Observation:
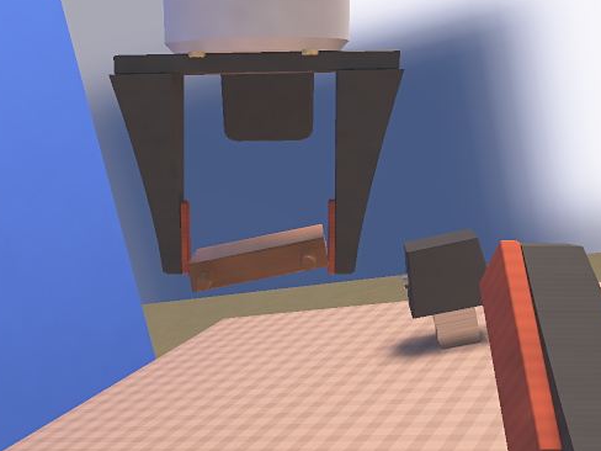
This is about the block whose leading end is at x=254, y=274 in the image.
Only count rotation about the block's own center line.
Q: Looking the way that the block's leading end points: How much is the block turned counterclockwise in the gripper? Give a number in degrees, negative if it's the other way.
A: -11.3

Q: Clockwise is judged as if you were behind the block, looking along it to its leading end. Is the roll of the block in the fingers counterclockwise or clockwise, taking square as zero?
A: Clockwise

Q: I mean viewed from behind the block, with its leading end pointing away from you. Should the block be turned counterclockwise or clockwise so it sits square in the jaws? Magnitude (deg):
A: Counterclockwise, 11.3 degrees

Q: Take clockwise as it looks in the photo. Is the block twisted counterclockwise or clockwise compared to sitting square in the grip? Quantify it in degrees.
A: Counterclockwise, 11.3 degrees
